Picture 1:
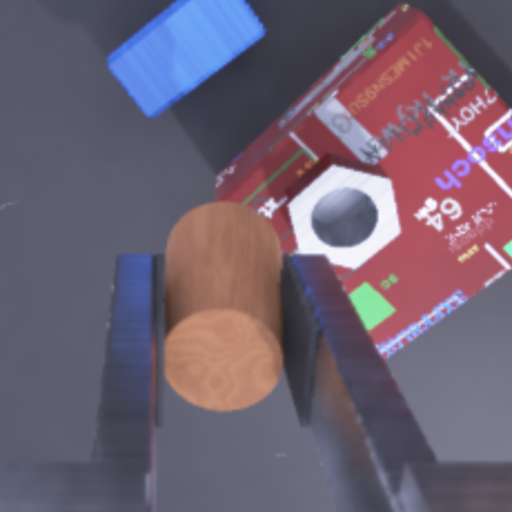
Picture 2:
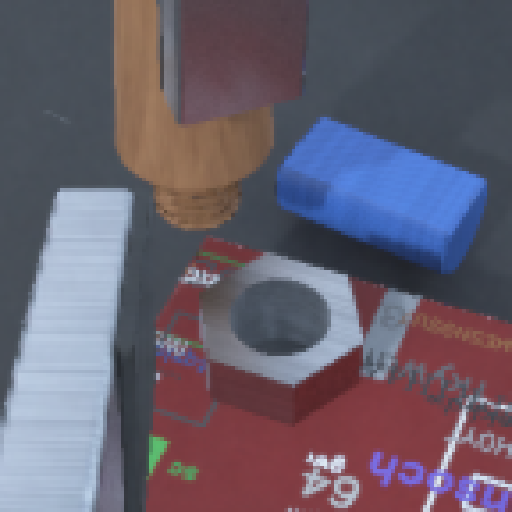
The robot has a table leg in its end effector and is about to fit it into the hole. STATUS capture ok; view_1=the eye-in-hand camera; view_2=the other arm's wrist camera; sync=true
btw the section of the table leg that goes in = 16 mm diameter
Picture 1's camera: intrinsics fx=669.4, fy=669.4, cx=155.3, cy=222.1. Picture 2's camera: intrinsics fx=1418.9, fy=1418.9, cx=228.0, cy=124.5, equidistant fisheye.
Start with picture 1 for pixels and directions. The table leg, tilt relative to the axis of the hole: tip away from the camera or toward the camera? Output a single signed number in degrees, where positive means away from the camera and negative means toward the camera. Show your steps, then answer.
Tip at (223, 228)
50 mm back along its center line: (222, 328)
If it were straight, that would be at (222, 328)
The difference has a component of 0.0 px away from the camera
At about 4.37 px/mm, that's 0.0 / 4.37 = 0.0 mm
Its tail end leans asin(0.0 / 50) = 0° that way
Answer: 0

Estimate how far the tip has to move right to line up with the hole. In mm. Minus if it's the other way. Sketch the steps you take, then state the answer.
Tip at (223, 228), hole at (344, 218)
Gap along the axis ≈ 0.1 mm
Pushed straight in, it lands at (223, 228)
Its miss has a component of 120.2 px left
Scale that way ≈ 3.85 px/mm
Offset = 120.2 / 3.85 = 31.2 mm
Answer: 31.2
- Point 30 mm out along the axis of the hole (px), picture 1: (365, 271)
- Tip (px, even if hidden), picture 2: (197, 201)
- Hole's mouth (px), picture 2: (280, 316)
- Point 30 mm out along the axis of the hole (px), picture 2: (281, 189)
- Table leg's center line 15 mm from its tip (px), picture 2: (194, 141)
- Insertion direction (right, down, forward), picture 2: [0.02, 0.75, 0.66]
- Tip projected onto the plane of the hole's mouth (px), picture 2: (197, 202)

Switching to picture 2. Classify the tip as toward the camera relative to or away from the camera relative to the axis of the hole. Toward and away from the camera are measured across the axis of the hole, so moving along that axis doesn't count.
Away

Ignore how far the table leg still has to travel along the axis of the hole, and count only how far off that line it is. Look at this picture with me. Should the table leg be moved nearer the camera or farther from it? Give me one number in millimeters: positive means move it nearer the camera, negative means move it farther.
+28.1 mm
